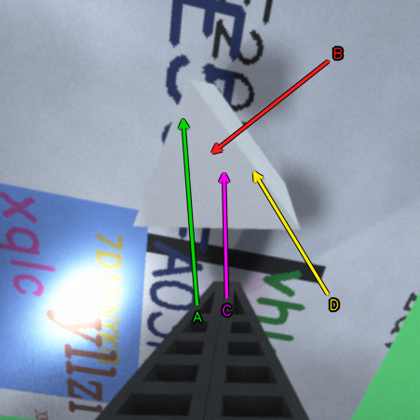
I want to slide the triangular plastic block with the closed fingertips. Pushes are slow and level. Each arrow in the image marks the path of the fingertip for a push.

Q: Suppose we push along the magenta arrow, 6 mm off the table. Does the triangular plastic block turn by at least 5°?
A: No
